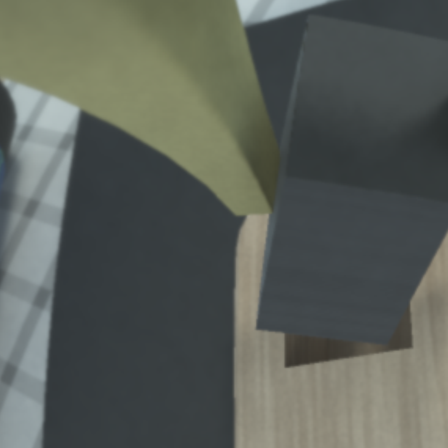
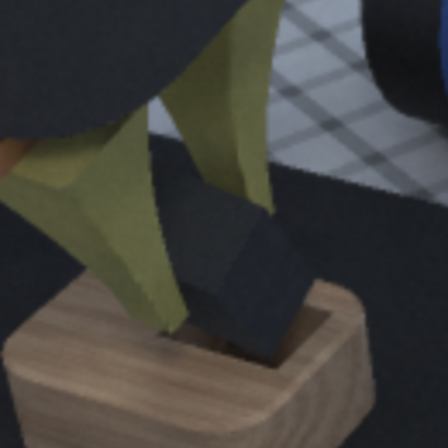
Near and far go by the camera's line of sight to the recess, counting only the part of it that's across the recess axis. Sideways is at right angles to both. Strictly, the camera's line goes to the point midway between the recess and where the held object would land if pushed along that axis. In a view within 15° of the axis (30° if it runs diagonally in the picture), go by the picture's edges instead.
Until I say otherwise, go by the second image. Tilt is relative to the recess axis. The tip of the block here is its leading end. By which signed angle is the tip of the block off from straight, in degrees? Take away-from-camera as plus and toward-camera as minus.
+30°
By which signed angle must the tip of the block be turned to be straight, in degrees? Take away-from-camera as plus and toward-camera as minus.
-30°
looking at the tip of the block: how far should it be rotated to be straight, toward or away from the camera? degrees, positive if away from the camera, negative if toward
-30°
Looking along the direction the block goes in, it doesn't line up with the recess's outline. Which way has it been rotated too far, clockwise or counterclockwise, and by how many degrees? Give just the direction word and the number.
clockwise 4
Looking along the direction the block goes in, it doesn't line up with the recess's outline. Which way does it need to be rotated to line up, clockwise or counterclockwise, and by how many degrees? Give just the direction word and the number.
counterclockwise 4
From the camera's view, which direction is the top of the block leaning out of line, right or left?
Left
